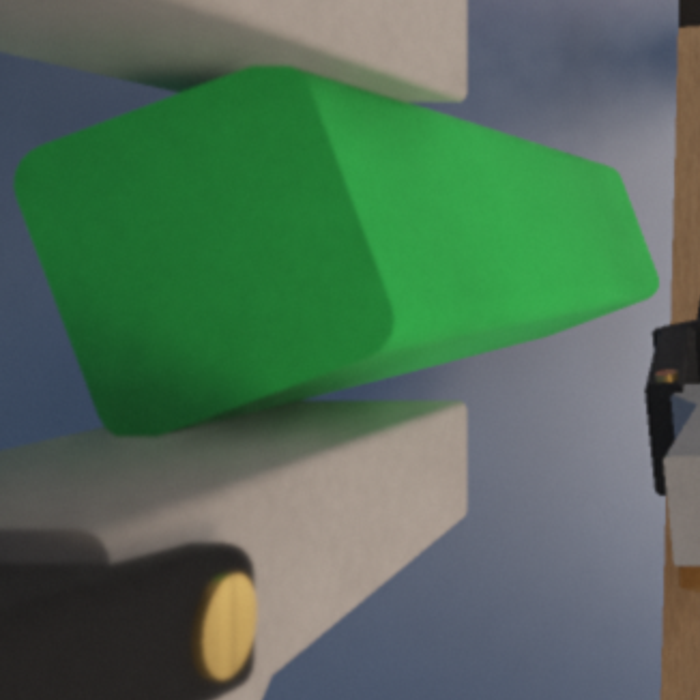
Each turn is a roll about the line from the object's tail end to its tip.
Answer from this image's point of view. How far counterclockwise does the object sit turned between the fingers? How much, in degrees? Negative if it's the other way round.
20.6
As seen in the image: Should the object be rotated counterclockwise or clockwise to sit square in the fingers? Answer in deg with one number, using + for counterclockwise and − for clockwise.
-20.6
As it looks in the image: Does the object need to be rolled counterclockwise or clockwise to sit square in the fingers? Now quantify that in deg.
20.6° clockwise
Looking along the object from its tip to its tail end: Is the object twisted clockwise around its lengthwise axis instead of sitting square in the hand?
yes
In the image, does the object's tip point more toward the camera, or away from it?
away
